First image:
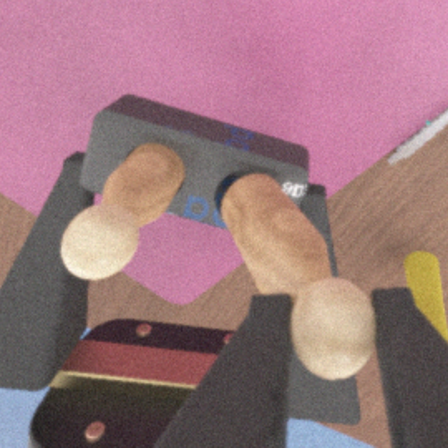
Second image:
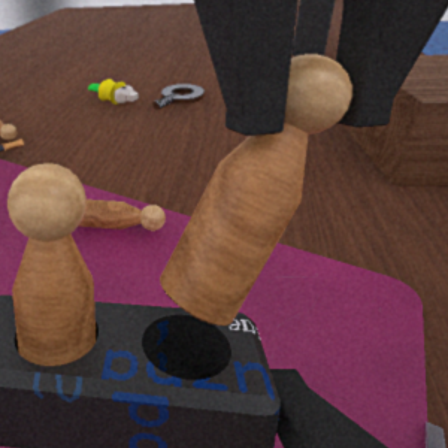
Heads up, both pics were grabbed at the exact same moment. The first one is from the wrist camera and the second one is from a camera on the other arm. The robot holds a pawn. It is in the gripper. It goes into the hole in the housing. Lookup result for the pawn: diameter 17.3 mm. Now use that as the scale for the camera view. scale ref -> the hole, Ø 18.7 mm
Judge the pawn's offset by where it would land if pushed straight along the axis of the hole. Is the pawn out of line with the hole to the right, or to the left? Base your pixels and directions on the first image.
right
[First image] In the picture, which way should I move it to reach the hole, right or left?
left
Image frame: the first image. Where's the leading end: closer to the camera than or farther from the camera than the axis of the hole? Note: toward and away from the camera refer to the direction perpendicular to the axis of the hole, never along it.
closer
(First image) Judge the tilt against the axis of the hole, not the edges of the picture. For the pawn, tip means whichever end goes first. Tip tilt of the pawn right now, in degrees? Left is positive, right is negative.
+25°
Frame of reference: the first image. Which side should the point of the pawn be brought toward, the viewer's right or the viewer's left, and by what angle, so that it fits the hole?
The viewer's right, 25°
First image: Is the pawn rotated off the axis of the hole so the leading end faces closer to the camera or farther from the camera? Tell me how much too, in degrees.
farther, 9°
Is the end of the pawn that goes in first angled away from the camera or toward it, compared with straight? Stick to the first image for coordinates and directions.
away
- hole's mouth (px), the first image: [245, 199]
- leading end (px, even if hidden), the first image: [251, 202]
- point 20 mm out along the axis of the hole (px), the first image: [232, 241]
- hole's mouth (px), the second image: [185, 343]
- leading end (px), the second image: [194, 299]
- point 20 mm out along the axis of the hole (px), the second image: [189, 261]
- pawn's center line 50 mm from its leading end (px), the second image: [310, 85]
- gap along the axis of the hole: 8.0 mm
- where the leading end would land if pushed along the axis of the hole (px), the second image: [193, 329]
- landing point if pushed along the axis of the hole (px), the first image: [255, 187]
